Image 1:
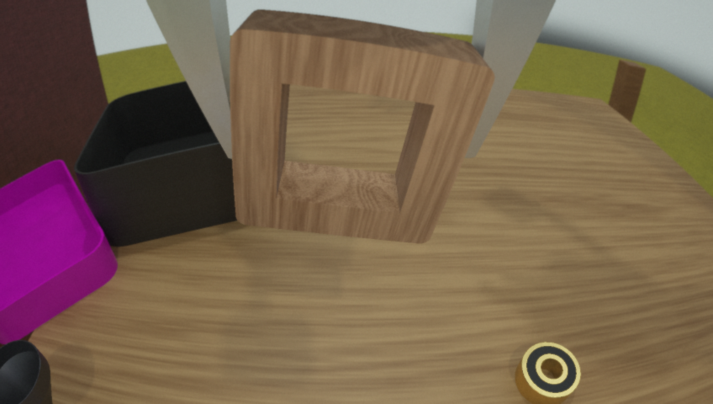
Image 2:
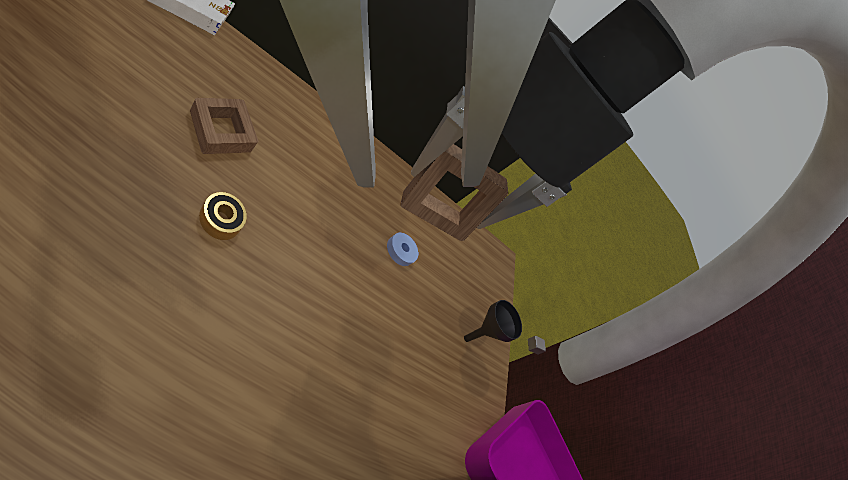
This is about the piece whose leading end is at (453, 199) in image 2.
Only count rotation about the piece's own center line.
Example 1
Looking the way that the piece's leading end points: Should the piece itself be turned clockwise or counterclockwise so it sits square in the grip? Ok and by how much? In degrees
9.1° counterclockwise
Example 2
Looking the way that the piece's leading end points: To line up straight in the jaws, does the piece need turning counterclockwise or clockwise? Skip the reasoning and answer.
counterclockwise
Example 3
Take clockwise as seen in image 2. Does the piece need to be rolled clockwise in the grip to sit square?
yes
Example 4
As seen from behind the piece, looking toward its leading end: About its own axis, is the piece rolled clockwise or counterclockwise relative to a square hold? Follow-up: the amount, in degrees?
9.1° clockwise
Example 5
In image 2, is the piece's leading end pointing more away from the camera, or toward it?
toward
